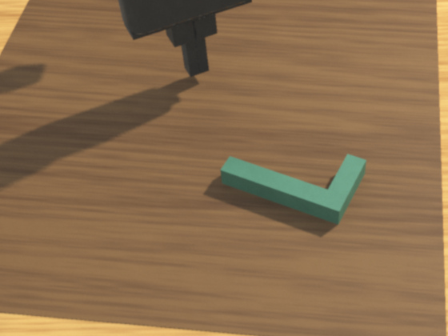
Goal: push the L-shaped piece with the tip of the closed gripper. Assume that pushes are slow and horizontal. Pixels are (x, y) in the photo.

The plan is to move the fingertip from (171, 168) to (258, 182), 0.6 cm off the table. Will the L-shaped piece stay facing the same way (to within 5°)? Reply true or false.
true
